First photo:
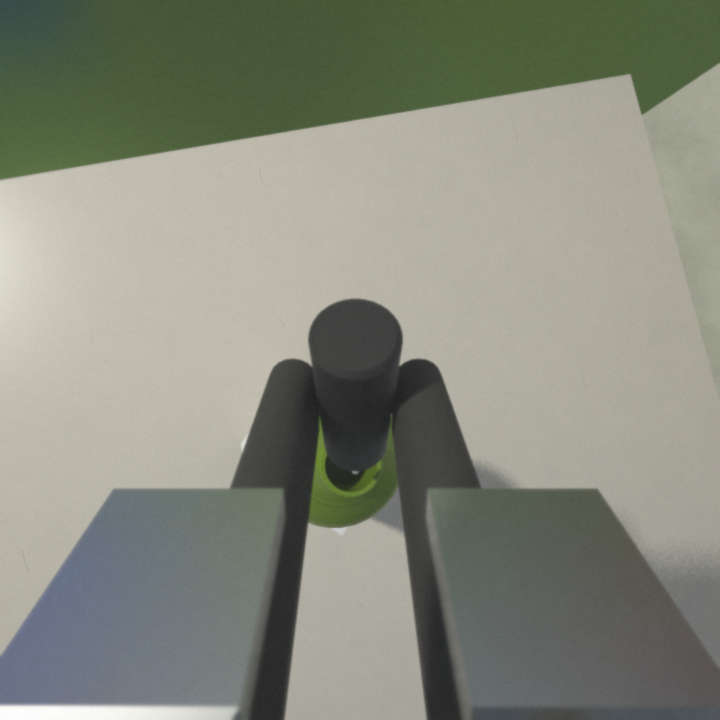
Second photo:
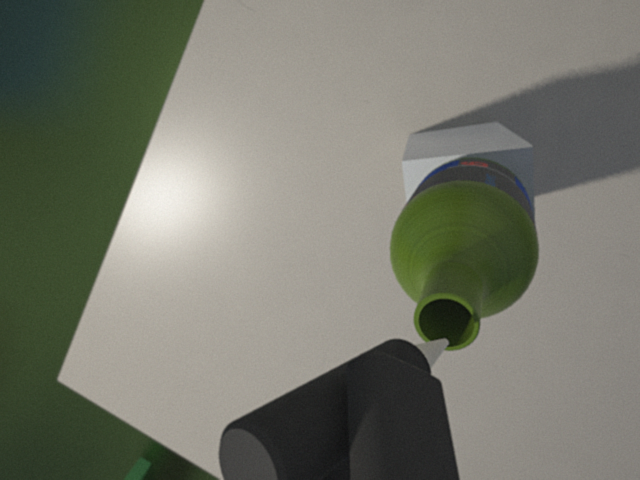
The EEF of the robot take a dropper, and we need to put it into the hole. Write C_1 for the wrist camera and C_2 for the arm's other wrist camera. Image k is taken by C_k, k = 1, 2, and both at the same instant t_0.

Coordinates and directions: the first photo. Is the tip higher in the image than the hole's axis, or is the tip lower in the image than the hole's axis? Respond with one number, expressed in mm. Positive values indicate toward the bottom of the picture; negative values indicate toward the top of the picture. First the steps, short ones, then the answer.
Tip at (355, 470), hole at (351, 465)
Gap along the axis ≈ 9.5 mm
Pushed straight in, it lands at (351, 468)
Its miss has a component of 3.0 px toward the bottom of the picture
Scale that way ≈ 3.48 px/mm
Offset = 3.0 / 3.48 = 0.9 mm
=> +0.9
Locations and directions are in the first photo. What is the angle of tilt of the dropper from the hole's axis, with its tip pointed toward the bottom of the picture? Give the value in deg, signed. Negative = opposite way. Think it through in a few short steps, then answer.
Tip at (355, 470)
50 mm back along its center line: (355, 394)
If it were straight, that would be at (387, 490)
The difference has a component of 96.3 px toward the top of the picture
At about 5.45 px/mm, that's 96.3 / 5.45 = 17.7 mm
Its rear end leans asin(17.7 / 50) = 21° that way, so its tip points toward the bottom of the picture
=> +21
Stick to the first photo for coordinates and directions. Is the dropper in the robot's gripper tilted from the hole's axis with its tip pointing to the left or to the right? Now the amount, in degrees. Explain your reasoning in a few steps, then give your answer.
Tip at (355, 470)
50 mm back along its center line: (355, 394)
If it were straight, that would be at (387, 490)
The difference has a component of 28.6 px to the left
At about 5.33 px/mm, that's 28.6 / 5.33 = 5.4 mm
Its rear end leans asin(5.4 / 50) = 6° that way, so its tip points to the right
=> right, 6°
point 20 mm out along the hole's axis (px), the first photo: (359, 470)
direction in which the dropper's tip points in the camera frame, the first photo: [0.00, 0.48, 0.88]
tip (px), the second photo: (445, 342)
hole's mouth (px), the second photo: (445, 323)
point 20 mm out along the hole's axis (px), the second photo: (437, 361)
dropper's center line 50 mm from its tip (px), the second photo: (333, 414)
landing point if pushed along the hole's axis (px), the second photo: (448, 324)
